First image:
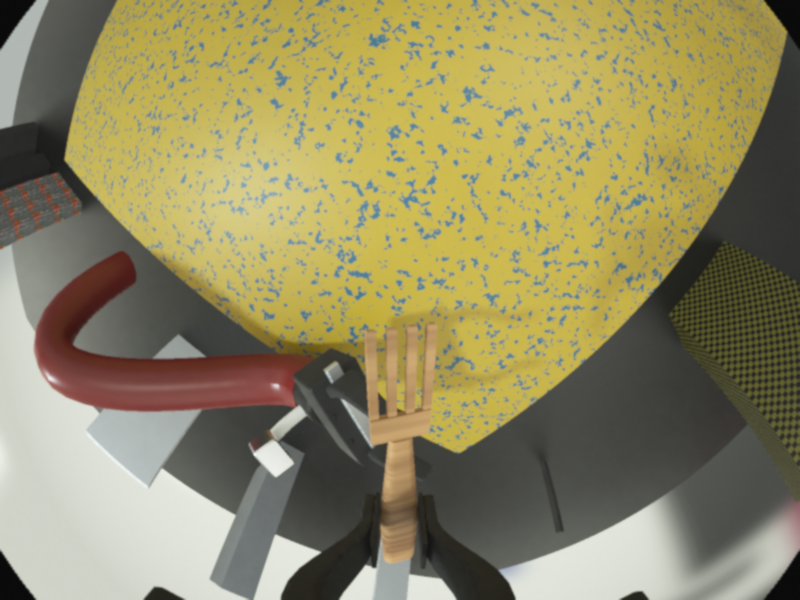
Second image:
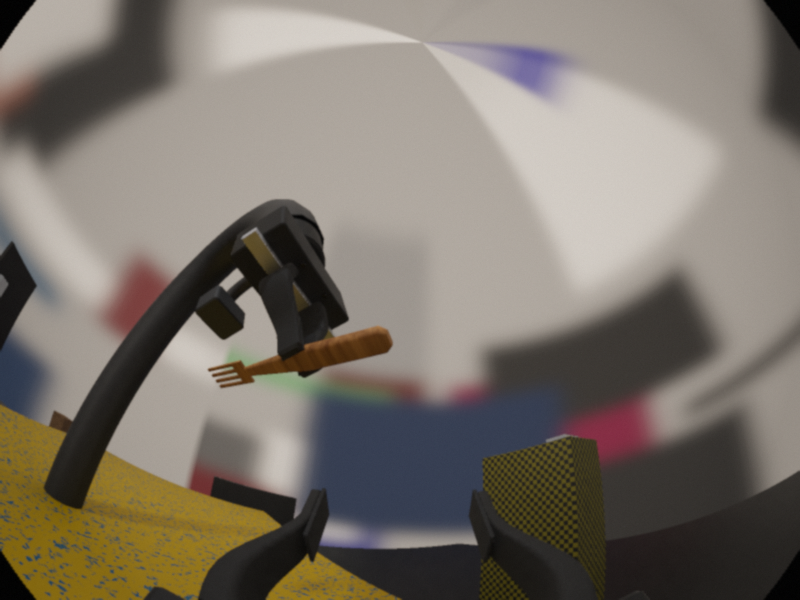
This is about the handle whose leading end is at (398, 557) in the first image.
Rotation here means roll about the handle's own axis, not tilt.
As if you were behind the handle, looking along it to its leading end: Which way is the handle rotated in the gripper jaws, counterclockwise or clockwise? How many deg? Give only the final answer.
counterclockwise, 18°
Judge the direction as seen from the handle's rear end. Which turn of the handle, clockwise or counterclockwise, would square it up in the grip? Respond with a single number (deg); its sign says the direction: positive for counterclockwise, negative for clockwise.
-18
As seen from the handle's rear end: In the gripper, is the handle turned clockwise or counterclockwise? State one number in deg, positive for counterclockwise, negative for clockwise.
18
